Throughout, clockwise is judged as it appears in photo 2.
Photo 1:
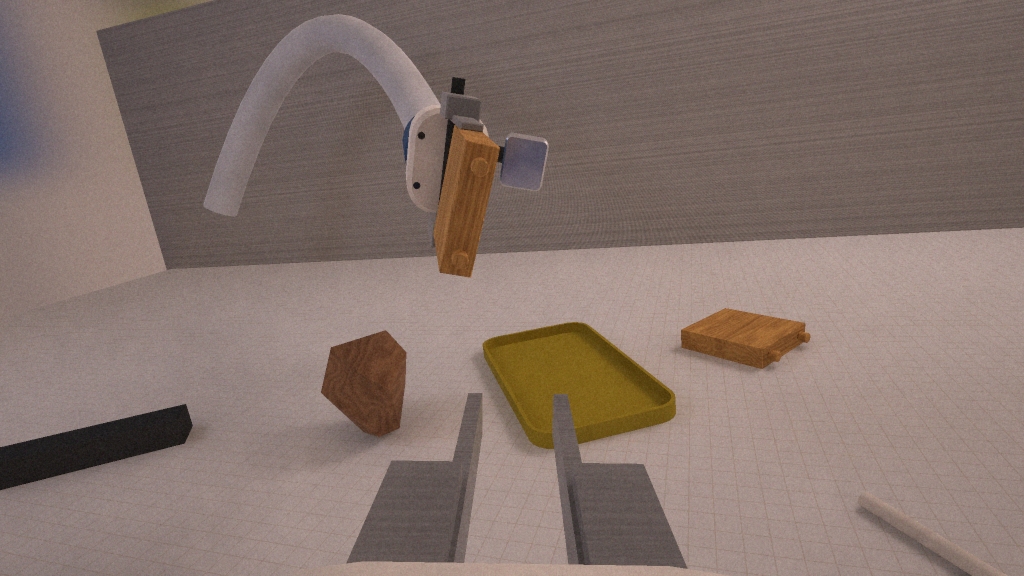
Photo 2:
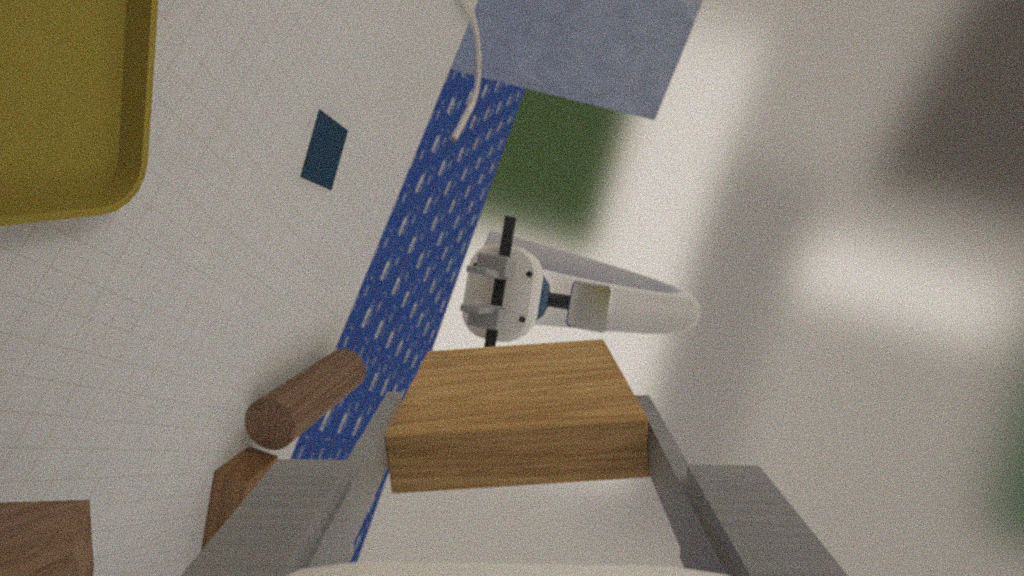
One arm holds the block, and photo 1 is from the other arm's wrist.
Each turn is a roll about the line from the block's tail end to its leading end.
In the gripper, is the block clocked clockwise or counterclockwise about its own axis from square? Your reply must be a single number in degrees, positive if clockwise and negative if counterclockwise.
-5

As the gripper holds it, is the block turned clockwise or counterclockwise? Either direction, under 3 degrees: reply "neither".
counterclockwise

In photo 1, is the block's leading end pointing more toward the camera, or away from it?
toward
